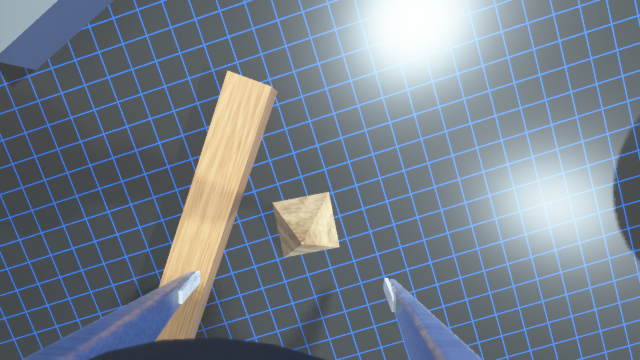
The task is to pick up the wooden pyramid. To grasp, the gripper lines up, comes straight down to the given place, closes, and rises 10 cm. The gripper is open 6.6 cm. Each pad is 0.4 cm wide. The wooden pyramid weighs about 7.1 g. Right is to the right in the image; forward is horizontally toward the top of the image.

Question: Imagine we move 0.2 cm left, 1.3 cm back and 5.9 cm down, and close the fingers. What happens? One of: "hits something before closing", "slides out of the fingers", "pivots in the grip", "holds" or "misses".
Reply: misses

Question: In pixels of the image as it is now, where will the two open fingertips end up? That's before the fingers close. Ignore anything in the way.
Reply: (235, 256) and (361, 261)

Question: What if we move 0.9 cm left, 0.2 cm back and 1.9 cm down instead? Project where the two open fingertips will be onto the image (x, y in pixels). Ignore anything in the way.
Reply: (194, 263) and (353, 269)
